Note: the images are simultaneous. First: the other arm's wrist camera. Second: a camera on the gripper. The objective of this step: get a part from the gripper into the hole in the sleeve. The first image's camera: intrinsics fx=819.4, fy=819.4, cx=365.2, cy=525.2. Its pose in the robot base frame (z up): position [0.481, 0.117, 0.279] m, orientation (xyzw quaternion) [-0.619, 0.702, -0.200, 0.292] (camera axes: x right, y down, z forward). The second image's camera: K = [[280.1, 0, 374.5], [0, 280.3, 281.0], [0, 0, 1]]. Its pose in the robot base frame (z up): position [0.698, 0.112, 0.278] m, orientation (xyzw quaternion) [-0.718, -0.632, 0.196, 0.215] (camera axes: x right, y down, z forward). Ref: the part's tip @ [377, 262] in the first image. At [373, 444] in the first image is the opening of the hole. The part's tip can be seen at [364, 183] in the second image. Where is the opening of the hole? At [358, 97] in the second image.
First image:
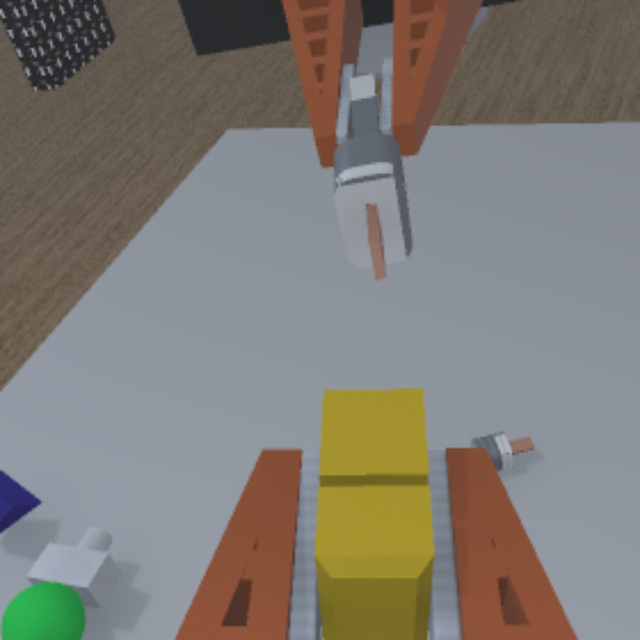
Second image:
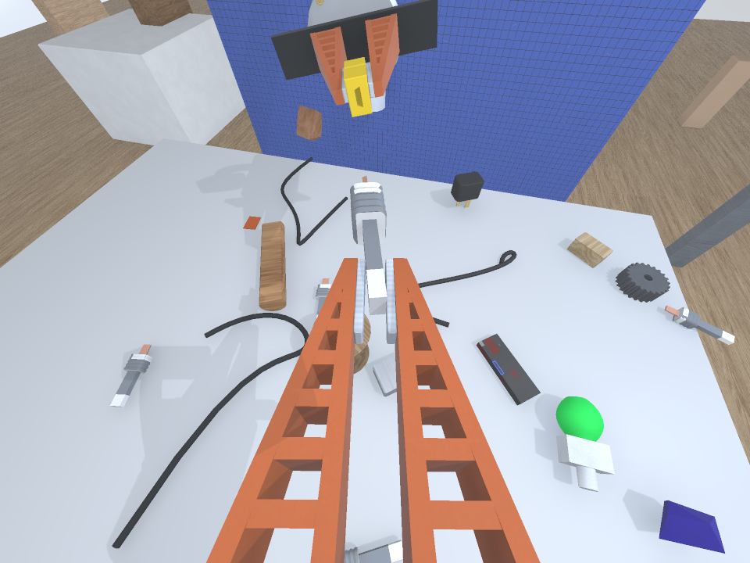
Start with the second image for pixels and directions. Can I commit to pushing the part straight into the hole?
Not yet. Turn the part 9° counterclockwise, as seen from its tail end. Move the part 1 mm left and 10 mm to the near side. Then guide it straight in.
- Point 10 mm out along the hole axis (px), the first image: [373, 386]
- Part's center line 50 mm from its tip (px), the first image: [367, 118]
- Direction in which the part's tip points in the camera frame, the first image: [0.03, 0.78, -0.62]
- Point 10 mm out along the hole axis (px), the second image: [359, 107]
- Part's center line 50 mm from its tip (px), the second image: [375, 282]
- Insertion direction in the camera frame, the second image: [-0.06, -0.82, 0.57]
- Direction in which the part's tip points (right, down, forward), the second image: [-0.09, -0.80, 0.59]
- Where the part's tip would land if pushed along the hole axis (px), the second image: [361, 119]
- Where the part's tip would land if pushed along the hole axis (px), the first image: [381, 503]
